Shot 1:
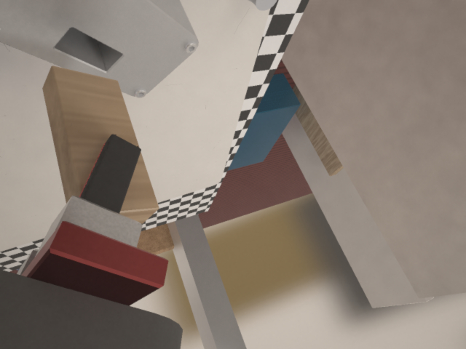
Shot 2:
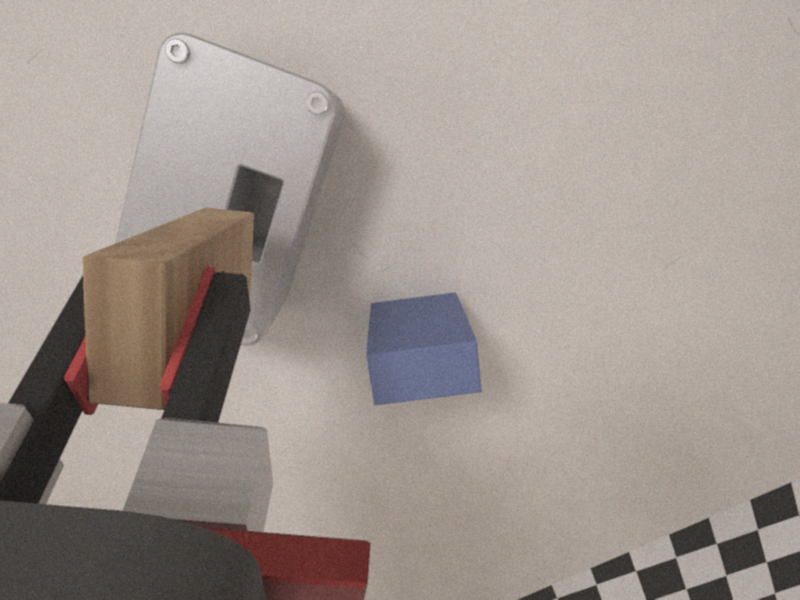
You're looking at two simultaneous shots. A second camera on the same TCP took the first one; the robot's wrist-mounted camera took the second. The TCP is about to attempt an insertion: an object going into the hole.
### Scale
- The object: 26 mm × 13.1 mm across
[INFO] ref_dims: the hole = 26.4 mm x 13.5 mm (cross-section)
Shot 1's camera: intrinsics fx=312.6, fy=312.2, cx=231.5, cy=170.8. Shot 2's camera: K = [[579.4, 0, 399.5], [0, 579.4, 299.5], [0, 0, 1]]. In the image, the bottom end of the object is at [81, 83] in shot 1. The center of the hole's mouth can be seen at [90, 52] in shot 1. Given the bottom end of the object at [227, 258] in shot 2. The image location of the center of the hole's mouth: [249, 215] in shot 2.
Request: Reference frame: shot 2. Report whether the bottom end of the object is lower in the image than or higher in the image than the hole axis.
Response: Lower
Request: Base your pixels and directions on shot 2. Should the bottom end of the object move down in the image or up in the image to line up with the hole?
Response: Up
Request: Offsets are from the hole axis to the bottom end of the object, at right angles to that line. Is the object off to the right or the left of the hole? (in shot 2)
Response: It's off to the left.
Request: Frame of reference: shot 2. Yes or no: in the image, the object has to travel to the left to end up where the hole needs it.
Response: No
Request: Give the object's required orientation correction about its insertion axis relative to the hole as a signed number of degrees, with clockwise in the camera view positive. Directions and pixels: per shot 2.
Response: 13°
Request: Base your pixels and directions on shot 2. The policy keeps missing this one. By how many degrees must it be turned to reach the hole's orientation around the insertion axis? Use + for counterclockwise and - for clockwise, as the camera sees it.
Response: -13°
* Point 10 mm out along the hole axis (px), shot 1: [95, 68]
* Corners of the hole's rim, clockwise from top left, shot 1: [71, 27], [123, 55], [106, 72], [53, 48]
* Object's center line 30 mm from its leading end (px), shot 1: [97, 143]
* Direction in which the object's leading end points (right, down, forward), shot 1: [-0.37, -0.86, 0.36]
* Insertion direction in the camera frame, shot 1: [-0.37, -0.86, 0.35]
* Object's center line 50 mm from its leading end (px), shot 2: [152, 315]
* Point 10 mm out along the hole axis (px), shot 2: [241, 220]
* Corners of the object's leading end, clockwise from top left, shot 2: [205, 208], [252, 214], [248, 305], [203, 300]
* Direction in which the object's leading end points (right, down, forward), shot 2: [-0.01, -0.28, 0.96]
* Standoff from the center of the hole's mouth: 21.8 mm
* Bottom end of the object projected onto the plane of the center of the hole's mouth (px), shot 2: [246, 243]
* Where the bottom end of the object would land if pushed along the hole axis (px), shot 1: [71, 45]
